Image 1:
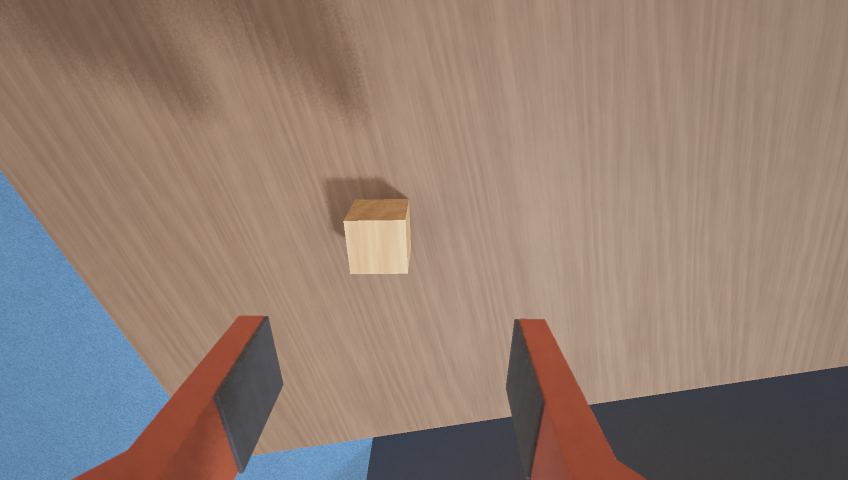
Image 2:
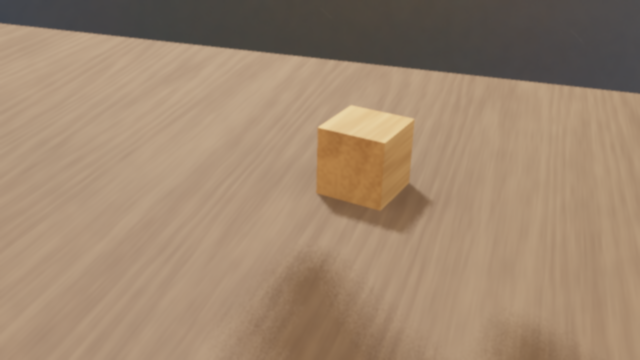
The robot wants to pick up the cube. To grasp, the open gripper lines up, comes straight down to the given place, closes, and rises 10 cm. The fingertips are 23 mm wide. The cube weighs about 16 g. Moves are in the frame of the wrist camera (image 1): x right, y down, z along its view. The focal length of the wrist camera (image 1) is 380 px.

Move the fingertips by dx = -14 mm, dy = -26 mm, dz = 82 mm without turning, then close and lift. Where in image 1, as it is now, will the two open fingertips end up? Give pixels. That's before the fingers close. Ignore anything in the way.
[314, 246] and [441, 247]

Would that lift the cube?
No.
